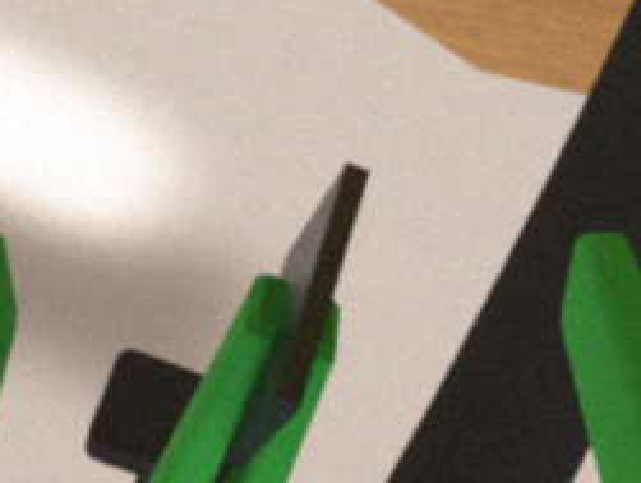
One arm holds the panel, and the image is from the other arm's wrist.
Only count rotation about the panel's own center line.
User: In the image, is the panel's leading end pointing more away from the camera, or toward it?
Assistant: Toward
